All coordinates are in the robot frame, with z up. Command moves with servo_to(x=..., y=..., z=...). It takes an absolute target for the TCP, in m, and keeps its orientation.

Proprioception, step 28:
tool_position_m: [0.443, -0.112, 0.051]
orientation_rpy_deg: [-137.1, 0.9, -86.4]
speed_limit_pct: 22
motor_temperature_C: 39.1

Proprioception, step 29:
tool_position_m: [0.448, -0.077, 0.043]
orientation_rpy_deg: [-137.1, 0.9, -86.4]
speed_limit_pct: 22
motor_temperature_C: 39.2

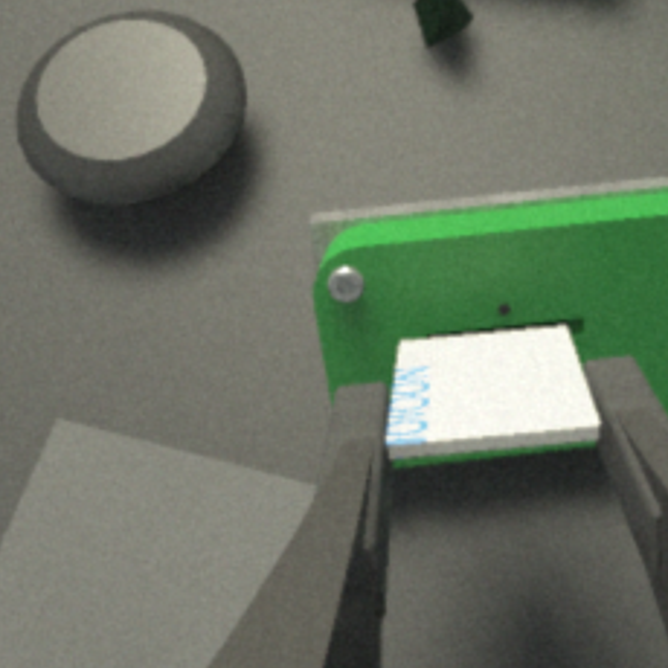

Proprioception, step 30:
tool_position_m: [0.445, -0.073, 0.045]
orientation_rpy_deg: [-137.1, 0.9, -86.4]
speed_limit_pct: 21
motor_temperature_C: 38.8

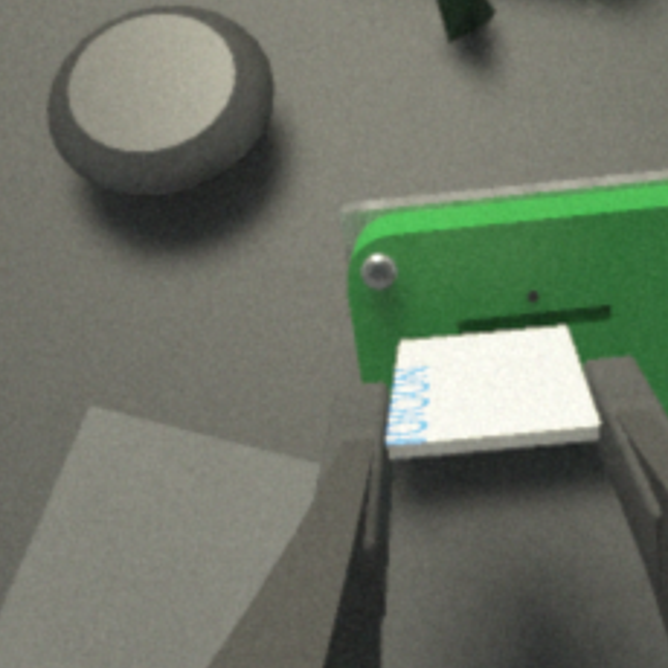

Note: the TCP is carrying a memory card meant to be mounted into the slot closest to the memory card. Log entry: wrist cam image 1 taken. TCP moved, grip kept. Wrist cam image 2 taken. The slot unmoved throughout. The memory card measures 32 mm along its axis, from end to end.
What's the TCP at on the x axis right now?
0.445 m
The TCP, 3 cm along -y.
servo_to(x=0.445, y=-0.103, z=0.045)
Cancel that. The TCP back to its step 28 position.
servo_to(x=0.443, y=-0.112, z=0.051)
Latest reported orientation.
[-137.1, 0.9, -86.4]
